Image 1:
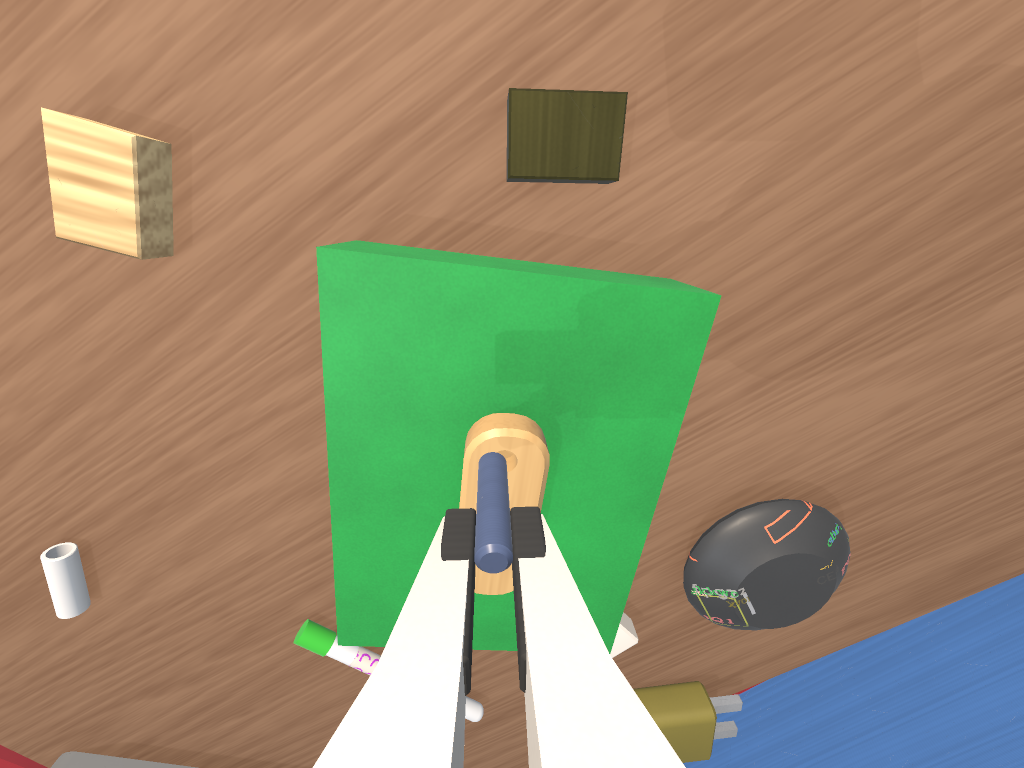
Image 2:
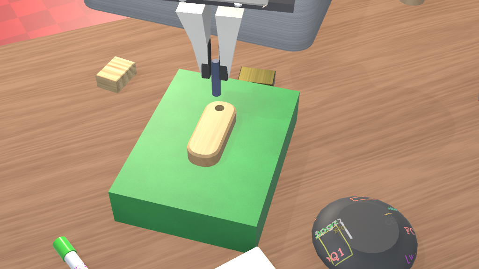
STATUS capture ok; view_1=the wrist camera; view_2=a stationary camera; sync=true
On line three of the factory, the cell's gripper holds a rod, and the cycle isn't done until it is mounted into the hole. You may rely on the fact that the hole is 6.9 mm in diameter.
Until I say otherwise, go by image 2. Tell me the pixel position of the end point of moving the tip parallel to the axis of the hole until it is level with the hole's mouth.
(216,102)

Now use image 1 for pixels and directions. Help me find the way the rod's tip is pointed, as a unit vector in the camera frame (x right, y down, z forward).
[-0.05, -0.38, 0.92]

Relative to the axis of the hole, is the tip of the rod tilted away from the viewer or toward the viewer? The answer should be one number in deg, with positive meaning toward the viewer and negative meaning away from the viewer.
0.4

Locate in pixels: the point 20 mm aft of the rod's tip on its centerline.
(493,520)

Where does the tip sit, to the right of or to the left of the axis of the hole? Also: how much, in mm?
2.9 mm left

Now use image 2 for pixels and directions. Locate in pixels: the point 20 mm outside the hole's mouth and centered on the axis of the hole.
(219,86)

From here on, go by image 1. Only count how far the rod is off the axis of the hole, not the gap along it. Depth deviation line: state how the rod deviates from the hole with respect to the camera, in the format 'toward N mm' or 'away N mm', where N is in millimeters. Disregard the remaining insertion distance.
toward 5.2 mm

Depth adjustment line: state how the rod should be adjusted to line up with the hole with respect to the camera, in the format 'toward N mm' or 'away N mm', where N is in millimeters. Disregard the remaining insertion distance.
away 5.2 mm

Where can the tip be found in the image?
(492,461)

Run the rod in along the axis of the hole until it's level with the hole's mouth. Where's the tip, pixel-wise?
(492,444)

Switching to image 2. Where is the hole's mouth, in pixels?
(219,108)

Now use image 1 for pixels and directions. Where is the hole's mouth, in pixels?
(504,461)

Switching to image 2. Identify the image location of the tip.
(216,94)

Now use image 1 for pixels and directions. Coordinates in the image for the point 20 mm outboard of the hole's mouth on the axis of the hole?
(507,513)

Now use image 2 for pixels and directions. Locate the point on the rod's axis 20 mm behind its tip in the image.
(216,72)

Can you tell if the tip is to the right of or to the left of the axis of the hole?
Left

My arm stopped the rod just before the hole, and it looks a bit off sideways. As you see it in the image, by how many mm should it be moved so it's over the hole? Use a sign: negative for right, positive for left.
-2.0 mm
